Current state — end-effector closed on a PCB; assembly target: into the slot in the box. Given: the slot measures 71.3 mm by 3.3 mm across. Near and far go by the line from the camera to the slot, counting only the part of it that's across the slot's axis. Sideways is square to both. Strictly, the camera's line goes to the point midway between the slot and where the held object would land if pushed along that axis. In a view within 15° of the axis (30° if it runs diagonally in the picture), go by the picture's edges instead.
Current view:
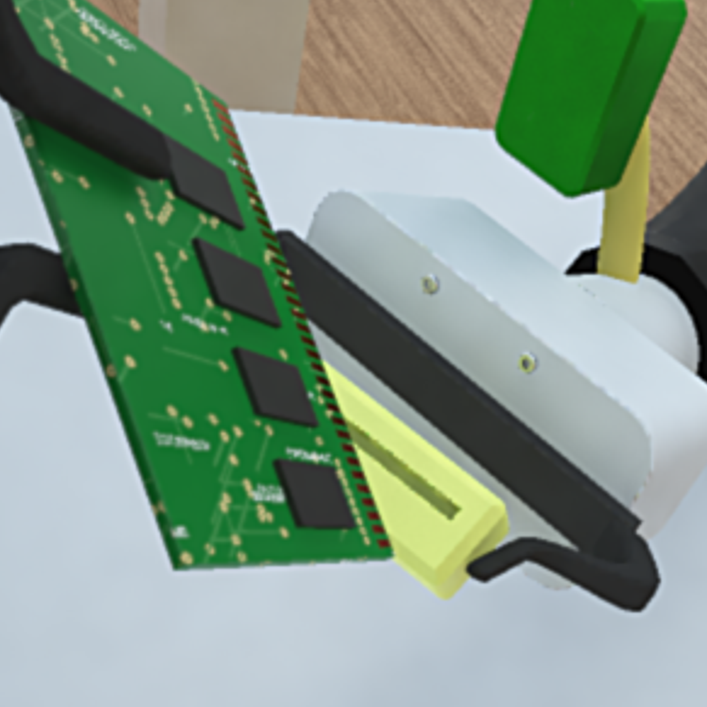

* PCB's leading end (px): x=305, y=328
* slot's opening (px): x=324, y=409
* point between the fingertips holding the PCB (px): x=158, y=237
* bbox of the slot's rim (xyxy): [193, 304, 461, 520]
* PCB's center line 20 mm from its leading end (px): x=214, y=290
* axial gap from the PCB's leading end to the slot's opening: 58 mm
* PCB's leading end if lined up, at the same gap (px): x=219, y=242
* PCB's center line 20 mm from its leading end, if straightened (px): x=258, y=244
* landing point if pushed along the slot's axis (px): x=385, y=472
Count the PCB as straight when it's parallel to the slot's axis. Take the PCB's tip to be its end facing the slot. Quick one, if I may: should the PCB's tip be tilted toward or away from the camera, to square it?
Toward
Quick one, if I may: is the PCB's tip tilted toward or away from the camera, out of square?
Away
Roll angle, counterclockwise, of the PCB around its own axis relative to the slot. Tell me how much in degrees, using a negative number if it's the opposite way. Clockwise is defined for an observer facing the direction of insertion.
-31
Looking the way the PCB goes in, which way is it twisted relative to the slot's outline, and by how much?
Clockwise, 31°
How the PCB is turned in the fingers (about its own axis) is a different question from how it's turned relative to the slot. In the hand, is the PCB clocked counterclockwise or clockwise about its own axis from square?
counterclockwise
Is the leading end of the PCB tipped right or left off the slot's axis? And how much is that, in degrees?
21° right
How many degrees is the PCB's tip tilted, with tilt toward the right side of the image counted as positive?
21°
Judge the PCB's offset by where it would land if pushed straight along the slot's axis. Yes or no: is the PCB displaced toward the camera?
Yes
